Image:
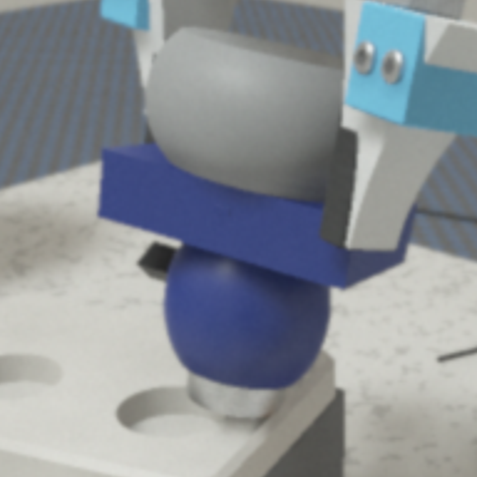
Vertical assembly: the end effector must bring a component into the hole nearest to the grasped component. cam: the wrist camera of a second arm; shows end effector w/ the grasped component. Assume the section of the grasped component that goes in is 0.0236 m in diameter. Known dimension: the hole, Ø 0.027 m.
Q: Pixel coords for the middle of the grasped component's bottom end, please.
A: (233, 399)

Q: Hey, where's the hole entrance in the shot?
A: (171, 410)

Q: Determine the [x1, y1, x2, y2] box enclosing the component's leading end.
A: [187, 382, 279, 418]

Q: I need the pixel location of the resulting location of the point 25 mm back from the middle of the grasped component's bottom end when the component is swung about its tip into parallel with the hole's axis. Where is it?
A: (228, 300)

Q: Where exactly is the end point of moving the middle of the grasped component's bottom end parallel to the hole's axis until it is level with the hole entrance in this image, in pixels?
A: (234, 410)

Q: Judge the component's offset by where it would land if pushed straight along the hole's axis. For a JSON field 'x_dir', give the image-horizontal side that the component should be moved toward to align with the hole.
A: left

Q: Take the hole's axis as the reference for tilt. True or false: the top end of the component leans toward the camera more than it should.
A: False

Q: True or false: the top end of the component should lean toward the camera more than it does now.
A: True
